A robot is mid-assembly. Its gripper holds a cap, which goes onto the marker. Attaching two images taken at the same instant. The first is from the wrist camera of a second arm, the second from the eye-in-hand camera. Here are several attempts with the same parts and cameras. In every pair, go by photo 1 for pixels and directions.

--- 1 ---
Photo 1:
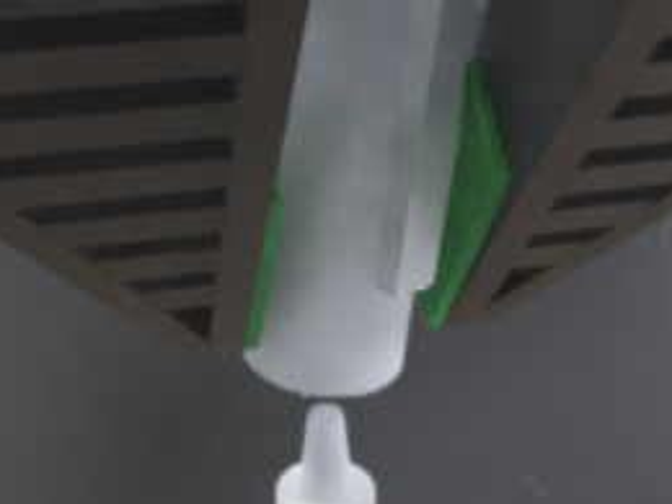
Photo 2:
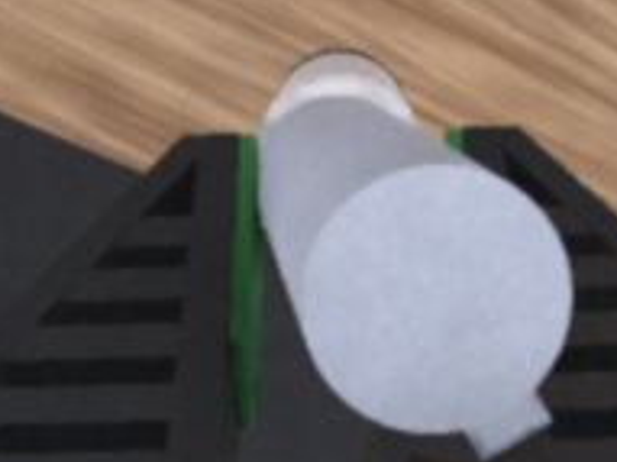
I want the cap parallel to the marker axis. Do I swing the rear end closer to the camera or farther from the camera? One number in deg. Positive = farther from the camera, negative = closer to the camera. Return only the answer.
-2

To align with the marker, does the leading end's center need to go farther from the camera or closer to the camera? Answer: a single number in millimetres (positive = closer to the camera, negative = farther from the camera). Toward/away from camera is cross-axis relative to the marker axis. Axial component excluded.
2

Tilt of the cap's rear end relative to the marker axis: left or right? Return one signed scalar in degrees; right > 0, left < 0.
6
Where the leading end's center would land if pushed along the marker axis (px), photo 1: (322, 403)

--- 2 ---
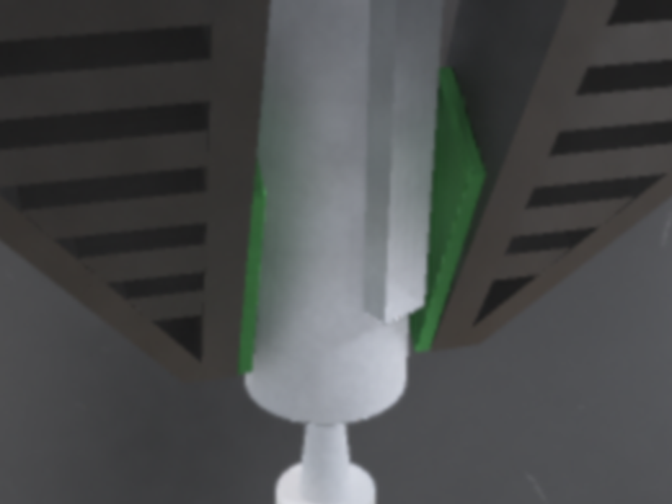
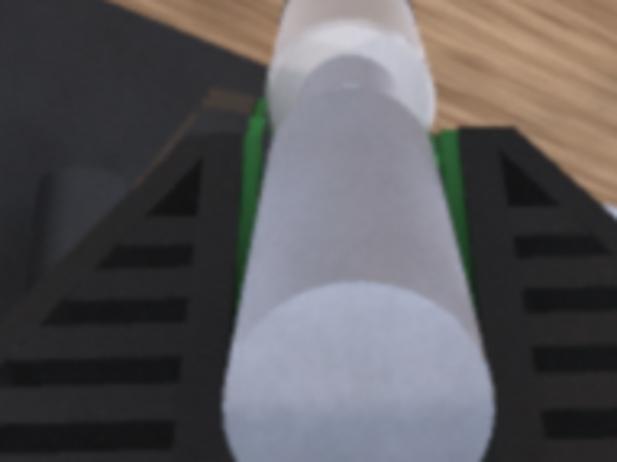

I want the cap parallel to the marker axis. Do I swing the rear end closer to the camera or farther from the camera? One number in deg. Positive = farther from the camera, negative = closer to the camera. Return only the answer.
0

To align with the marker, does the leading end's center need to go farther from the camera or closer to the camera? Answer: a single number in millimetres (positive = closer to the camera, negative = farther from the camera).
0

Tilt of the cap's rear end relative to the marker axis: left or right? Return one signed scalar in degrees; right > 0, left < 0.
0
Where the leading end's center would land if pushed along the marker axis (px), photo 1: (325, 413)

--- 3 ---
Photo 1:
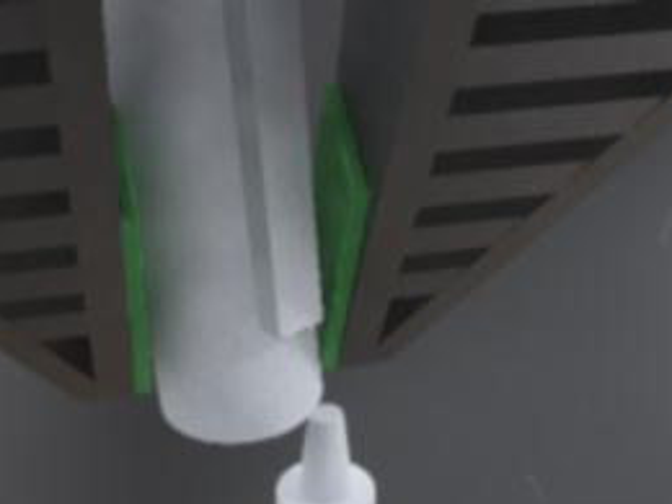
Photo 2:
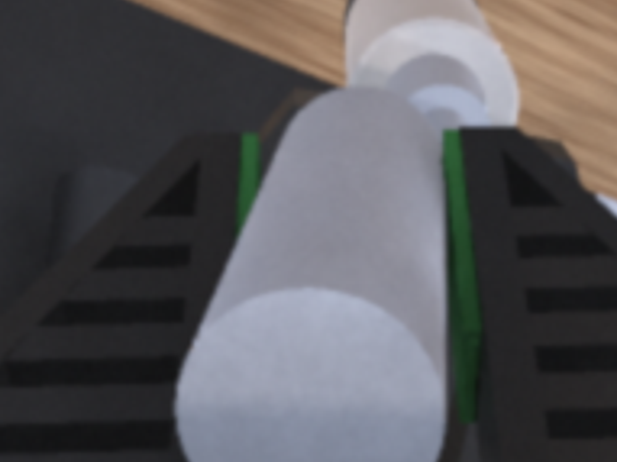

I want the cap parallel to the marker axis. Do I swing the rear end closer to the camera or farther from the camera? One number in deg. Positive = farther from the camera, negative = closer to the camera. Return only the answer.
1

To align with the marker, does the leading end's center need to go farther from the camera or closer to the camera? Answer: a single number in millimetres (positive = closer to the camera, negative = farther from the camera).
-1

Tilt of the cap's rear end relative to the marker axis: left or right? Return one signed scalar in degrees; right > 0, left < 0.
-4
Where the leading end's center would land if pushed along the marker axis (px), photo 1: (243, 423)

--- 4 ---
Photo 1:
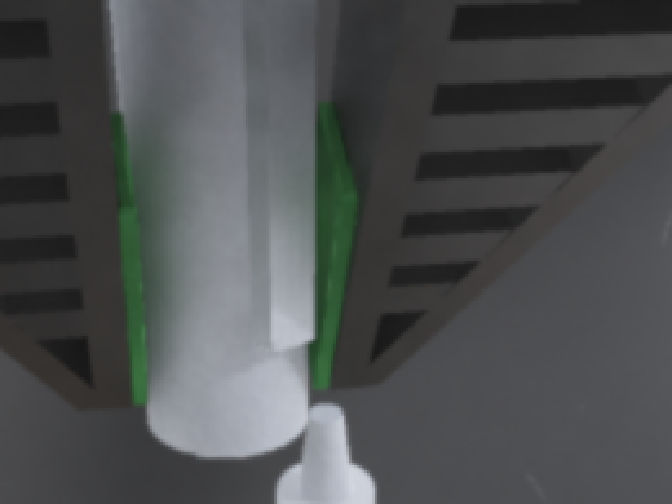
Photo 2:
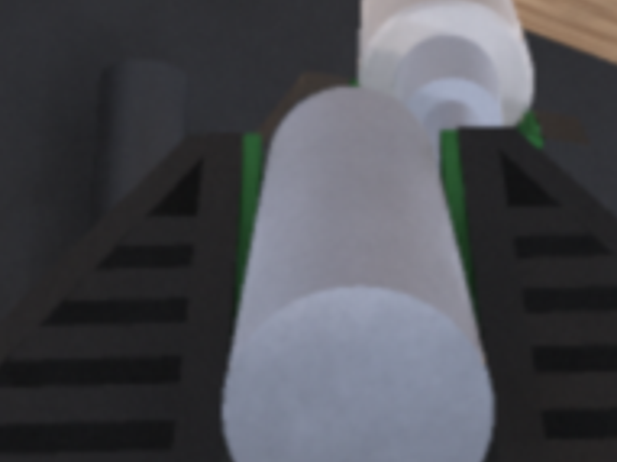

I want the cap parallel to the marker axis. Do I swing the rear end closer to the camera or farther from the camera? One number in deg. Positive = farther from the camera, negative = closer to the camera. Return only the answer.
-5

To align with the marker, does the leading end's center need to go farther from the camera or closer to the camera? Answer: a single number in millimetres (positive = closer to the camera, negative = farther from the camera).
-1

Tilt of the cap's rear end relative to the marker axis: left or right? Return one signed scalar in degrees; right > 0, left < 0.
1
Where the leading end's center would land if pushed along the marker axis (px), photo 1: (229, 426)
